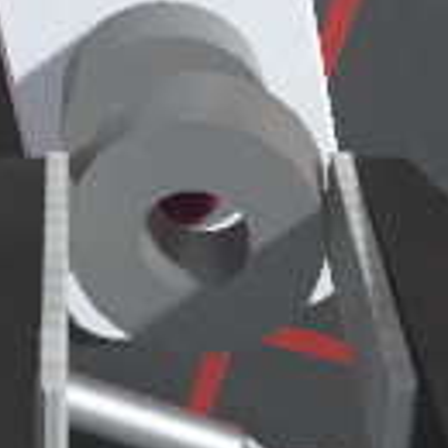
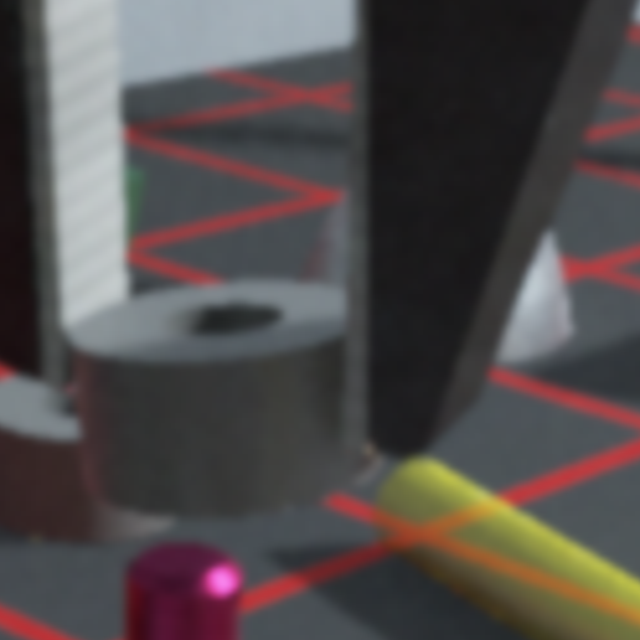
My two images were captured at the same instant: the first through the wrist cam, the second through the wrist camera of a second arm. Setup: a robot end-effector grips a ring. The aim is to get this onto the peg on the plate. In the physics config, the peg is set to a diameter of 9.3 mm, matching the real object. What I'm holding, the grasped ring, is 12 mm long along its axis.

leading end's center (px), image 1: [203, 184]
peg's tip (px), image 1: [176, 190]
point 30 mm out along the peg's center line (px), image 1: [199, 343]
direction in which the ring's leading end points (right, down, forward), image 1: [0.13, -0.33, 0.93]
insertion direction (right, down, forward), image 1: [-0.01, -0.33, 0.94]
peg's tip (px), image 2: [184, 558]
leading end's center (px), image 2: [232, 472]
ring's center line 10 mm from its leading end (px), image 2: [222, 344]
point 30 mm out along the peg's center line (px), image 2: [200, 169]
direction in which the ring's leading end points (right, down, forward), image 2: [0.08, 0.88, 0.47]
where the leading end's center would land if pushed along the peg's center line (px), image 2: [228, 549]
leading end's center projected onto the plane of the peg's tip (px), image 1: [198, 157]
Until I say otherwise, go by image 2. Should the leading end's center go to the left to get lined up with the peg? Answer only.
yes
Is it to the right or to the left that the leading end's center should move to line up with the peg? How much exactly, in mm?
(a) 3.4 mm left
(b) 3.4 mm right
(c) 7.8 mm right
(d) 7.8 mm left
a
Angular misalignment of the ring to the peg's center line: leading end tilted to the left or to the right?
right
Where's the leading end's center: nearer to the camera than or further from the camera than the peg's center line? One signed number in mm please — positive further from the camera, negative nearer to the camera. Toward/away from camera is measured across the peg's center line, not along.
+2.3
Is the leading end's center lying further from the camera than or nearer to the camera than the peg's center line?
further
